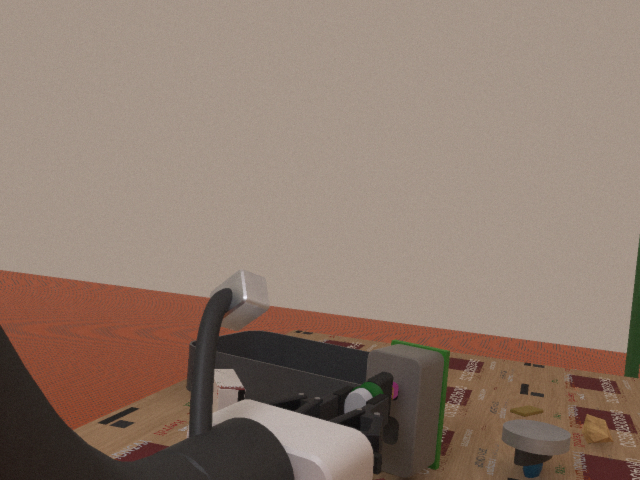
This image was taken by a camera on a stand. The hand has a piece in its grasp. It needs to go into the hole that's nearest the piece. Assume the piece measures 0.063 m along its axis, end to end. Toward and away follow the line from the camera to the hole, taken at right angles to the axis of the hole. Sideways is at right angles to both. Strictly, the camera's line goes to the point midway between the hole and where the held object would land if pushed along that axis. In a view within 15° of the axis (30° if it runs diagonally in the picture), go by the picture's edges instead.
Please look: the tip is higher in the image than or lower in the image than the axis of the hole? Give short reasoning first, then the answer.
Tip at [393, 389], hole at [392, 392]
Gap along the axis ≈ 4.0 mm
Pushed straight in, it lands at [395, 388]
Its miss has a component of 2.6 px toward the top of the picture
Scale that way ≈ 1.19 px/mm
Offset = 2.6 / 1.19 = 2.2 mm
=> Higher
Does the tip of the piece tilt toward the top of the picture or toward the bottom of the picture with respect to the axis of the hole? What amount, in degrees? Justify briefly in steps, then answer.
Tip at [393, 389]
50 mm back along its center line: [364, 405]
If it were straight, that would be at [363, 399]
The difference has a component of 6.3 px toward the bottom of the picture
At about 1.29 px/mm, that's 6.3 / 1.29 = 4.9 mm
Its back end leans asin(4.9 / 50) = 6° that way, so its tip points toward the top of the picture
=> 6° up
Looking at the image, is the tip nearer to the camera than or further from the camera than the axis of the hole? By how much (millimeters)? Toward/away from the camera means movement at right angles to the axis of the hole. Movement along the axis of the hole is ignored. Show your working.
Tip at [393, 389], hole at [392, 392]
Gap along the axis ≈ 4.0 mm
Pushed straight in, it lands at [395, 388]
Its miss has a component of 4.0 px nearer to the camera
Scale that way ≈ 1.0 px/mm
Offset = 4.0 / 1.0 = 4.0 mm
=> 4.0 mm nearer
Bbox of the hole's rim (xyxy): [387, 383, 398, 400]
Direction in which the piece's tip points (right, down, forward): [0.55, -0.10, 0.83]
